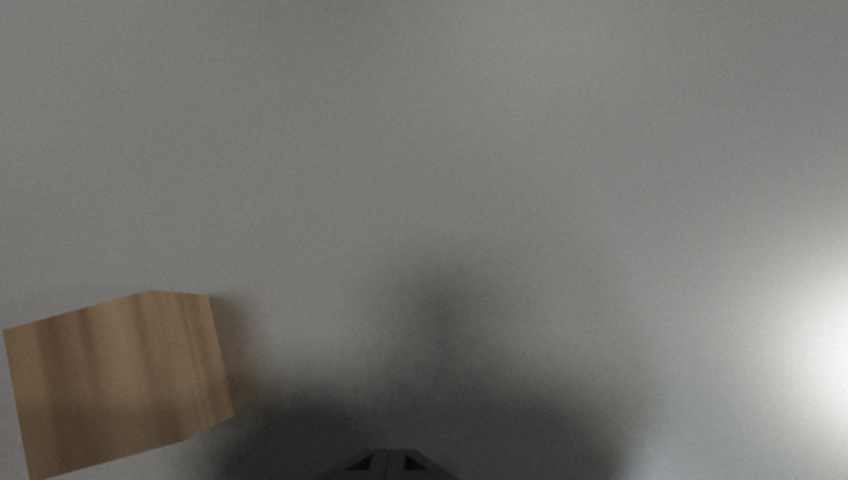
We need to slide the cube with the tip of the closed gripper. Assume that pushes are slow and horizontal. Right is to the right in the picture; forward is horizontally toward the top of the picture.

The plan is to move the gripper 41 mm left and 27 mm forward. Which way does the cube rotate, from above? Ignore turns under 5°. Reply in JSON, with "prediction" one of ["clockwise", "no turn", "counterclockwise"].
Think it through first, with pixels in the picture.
The push goes from [390, 460] to [179, 315].
In the picture, it goes mostly left.
The center of mass is at [129, 377].
The push's line passes above the center of mass.
Pushing left, above the center of mass, turns it counterclockwise.
Answer: {"prediction": "counterclockwise"}
